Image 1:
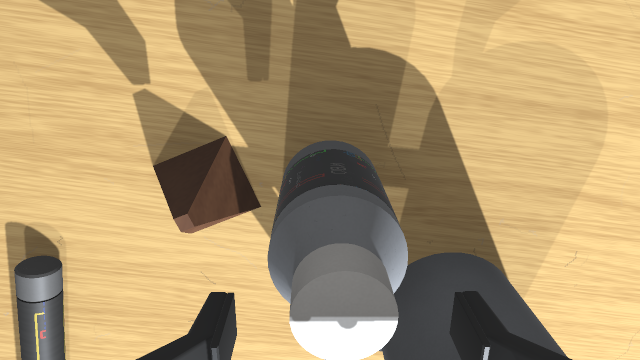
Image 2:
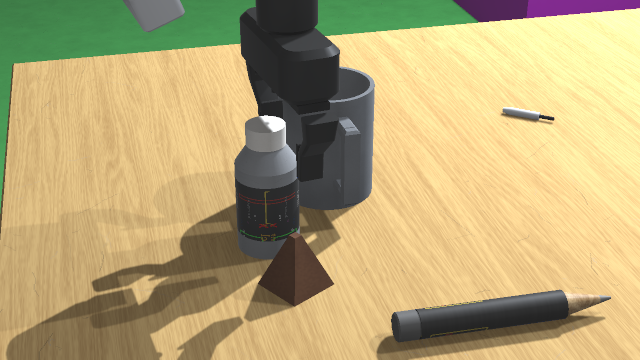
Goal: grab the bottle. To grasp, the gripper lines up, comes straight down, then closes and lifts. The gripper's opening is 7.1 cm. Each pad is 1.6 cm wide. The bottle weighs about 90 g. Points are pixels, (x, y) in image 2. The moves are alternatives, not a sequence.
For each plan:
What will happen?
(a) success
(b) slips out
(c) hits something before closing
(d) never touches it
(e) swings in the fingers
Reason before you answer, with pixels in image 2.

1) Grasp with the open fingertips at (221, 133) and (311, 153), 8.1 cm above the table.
Way in: clear.
The fingers overlap it by 1.4 cm from their tips.
Width at the pads: 2.7 cm
Once gripped, the pads press on it head-on.
Weight: about 90 g
Center of mass: (267, 193), 0.0 cm horizontally from the middle of where it's gripped
The pads can hold that.
Answer: a

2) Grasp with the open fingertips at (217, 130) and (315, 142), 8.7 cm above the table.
Way in: clear.
The fingers overlap it by 0.9 cm from their tips.
Width at the pads: 2.7 cm
Once gripped, the pads press on it head-on.
Weight: about 90 g
Center of mass: (267, 193), 0.1 cm horizontally from the middle of where it's gripped
The pads can hold that.
Answer: a

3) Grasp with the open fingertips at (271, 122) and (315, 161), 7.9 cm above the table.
Way in: clear.
The fingers overlap it by 1.7 cm from their tips.
They meet a corner or a slope.
That's too steep for friction to hold.
Answer: b

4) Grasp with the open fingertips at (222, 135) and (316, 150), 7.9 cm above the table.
Way in: clear.
The fingers overlap it by 1.6 cm from their tips.
Width at the pads: 2.7 cm
Once gripped, the pads press on it head-on.
Weight: about 90 g
Center of mass: (267, 193), 0.4 cm horizontally from the middle of where it's gripped
The pads can hold that.
Answer: a

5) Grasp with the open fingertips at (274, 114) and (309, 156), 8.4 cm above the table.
Way in: clear.
The fingers overlap it by 1.2 cm from their tips.
They meet a corner or a slope.
That's too steep for friction to hold.
Answer: b
